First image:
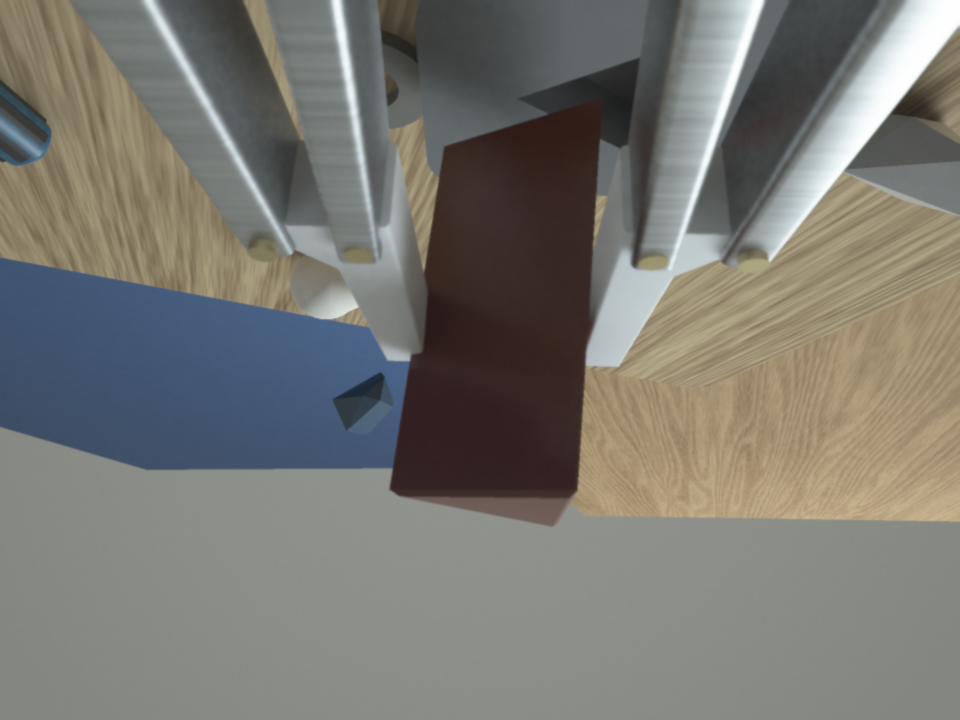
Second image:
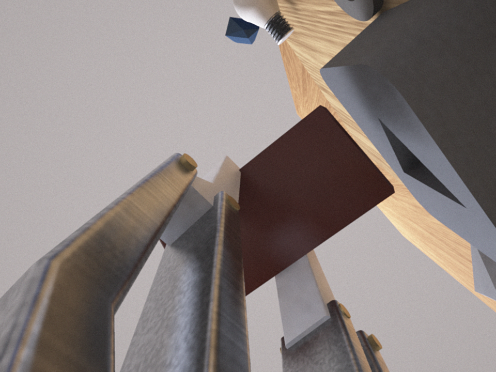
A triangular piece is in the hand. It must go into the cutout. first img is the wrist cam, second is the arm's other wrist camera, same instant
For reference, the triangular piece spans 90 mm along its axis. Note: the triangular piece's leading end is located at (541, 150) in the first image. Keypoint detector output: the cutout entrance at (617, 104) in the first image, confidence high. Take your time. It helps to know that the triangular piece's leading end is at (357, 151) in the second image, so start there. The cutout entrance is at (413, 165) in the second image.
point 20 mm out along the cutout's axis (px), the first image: (618, 170)
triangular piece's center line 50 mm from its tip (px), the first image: (523, 331)
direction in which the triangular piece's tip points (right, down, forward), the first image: [0.11, -0.93, 0.35]
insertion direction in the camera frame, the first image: [0.06, -0.93, 0.35]
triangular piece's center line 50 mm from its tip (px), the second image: (261, 223)
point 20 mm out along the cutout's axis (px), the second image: (372, 196)
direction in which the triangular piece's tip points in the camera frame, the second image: [0.77, -0.60, -0.19]
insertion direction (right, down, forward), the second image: [0.74, -0.64, -0.20]
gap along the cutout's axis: 13.0 mm
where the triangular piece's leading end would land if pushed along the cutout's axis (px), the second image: (384, 129)
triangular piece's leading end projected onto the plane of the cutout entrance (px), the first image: (543, 108)

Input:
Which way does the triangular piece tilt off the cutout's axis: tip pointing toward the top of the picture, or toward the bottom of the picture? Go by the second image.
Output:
down

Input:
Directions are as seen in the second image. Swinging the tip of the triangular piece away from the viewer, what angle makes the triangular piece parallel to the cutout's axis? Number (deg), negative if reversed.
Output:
-1

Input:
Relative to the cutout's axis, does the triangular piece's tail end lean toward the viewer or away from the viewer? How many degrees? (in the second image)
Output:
toward, 1°

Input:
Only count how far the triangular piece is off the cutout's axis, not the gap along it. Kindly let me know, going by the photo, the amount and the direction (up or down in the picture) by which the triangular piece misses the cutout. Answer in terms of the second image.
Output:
Up, 18.0 mm

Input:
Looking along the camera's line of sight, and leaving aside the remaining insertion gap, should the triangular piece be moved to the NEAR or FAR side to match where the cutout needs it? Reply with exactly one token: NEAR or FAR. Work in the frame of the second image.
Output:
FAR

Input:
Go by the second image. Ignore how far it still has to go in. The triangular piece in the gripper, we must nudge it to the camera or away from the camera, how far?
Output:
Away from the camera, 5.7 mm.

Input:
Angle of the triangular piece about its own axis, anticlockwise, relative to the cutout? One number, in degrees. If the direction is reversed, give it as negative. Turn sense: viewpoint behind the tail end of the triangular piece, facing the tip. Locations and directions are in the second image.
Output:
2
